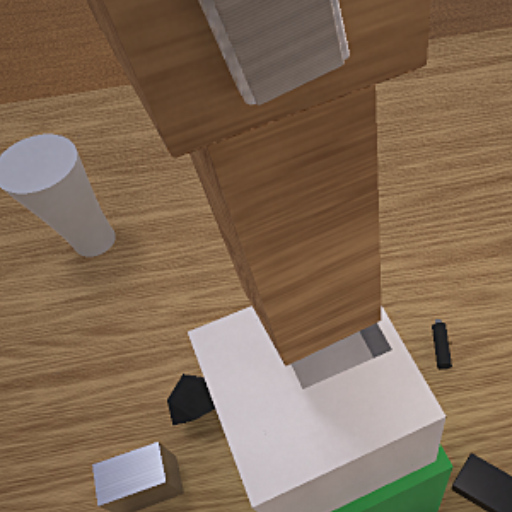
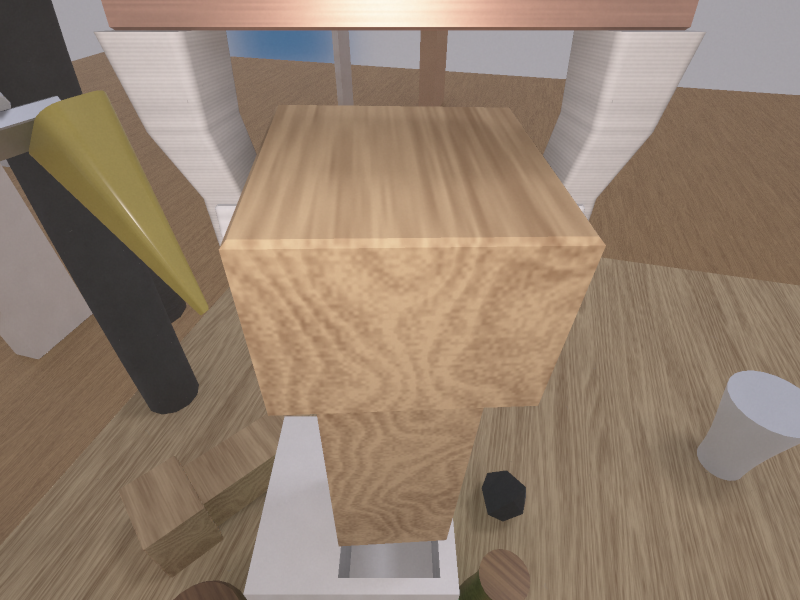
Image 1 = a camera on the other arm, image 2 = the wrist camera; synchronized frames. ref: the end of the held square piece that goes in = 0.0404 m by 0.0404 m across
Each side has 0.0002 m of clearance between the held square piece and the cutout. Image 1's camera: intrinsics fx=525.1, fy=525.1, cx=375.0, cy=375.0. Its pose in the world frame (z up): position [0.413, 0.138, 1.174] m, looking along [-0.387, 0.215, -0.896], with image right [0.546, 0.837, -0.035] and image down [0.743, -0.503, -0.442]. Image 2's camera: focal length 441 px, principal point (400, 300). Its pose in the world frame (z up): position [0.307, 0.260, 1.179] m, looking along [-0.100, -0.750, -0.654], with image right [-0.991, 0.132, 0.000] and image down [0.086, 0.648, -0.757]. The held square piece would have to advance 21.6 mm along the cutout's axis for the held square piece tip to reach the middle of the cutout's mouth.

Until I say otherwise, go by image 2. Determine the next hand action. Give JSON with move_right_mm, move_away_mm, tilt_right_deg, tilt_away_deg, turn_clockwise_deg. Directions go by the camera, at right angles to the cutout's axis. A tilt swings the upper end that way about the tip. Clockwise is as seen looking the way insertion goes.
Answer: {"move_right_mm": -0.6, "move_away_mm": -4.5, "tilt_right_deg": -2, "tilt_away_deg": 2, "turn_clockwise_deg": 4}

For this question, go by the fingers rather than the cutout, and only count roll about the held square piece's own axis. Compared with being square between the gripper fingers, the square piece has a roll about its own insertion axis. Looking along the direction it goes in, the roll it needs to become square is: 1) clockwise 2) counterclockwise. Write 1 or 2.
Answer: 1

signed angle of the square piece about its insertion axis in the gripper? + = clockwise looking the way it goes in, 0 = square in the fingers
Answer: -4°
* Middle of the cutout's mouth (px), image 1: (328, 331)
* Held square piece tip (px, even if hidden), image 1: (311, 306)
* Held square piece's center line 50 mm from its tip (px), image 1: (290, 210)
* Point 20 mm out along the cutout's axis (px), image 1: (323, 305)
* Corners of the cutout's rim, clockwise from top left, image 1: (267, 313), (352, 279), (392, 350), (302, 389)
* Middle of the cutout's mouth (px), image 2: (390, 524)
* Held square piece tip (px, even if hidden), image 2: (390, 491)
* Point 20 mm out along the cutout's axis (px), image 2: (389, 503)
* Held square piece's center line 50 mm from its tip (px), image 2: (393, 424)
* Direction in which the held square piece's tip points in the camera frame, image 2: [-0.03, 0.74, 0.67]
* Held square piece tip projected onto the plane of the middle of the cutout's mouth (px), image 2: (390, 514)
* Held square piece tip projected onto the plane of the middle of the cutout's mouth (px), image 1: (318, 334)

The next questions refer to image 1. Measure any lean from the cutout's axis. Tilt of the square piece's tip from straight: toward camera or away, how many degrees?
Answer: Toward, 2°

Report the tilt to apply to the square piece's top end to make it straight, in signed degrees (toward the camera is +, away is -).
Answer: +2°
